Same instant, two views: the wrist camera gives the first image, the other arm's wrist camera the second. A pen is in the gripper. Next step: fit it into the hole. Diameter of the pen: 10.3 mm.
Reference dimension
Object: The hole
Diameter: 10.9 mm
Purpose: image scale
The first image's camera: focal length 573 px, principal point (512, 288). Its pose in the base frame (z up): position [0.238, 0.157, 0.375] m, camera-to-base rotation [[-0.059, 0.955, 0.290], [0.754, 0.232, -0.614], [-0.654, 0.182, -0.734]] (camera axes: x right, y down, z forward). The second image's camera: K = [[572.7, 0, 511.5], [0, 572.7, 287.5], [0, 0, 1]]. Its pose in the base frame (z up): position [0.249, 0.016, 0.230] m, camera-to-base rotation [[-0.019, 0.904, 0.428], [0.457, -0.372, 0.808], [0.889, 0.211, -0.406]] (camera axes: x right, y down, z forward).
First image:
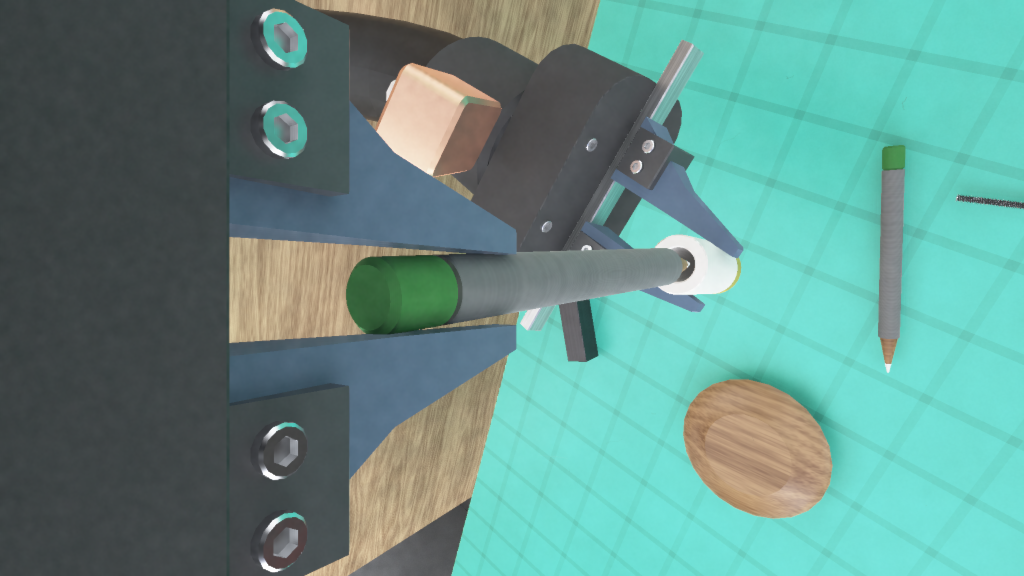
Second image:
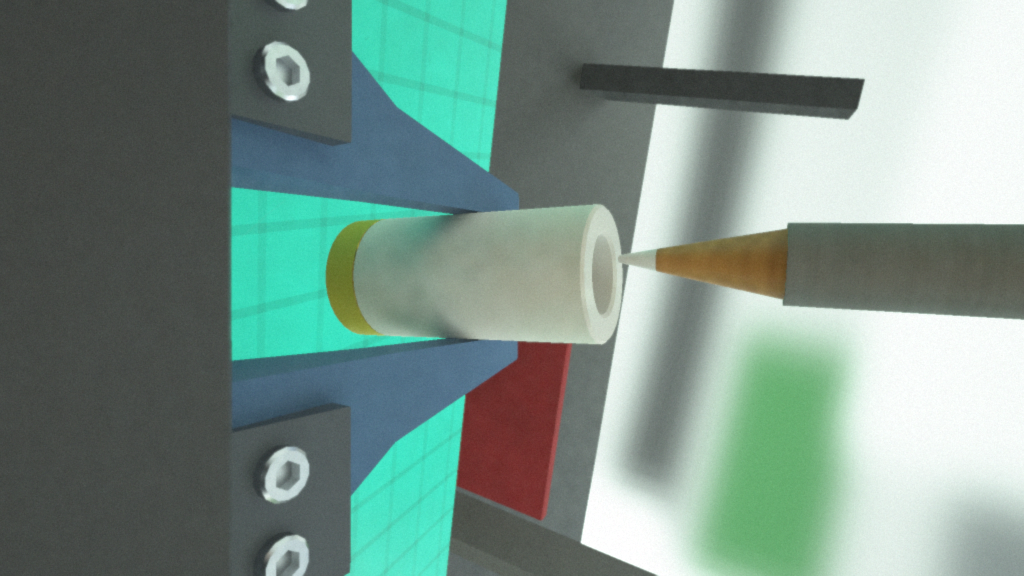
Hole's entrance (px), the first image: (677, 264)
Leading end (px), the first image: (688, 264)
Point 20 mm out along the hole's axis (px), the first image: (653, 262)
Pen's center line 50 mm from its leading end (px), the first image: (619, 271)
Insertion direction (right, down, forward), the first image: [0.58, 0.00, 0.82]
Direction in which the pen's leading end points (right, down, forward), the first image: [0.57, -0.07, 0.82]
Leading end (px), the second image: (618, 258)
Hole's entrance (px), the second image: (605, 274)
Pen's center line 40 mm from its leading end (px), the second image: (975, 270)
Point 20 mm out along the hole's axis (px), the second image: (768, 272)
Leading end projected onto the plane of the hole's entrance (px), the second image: (611, 258)
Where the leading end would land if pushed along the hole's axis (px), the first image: (689, 264)
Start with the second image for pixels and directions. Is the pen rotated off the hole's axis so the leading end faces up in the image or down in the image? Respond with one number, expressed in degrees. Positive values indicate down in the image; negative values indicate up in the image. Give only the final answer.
-3
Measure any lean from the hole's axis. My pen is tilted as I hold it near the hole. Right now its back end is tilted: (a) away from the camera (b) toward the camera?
a
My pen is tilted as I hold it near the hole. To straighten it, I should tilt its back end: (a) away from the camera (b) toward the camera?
b
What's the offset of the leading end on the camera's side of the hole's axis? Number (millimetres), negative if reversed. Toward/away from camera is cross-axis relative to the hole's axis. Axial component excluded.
-3
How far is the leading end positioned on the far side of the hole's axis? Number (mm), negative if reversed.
3
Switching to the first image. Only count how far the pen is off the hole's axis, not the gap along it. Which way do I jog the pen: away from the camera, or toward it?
away
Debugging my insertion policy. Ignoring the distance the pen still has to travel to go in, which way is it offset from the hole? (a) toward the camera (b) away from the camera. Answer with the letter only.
a
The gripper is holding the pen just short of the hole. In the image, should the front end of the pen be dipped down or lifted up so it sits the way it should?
down
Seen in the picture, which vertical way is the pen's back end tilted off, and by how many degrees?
Down, 4°
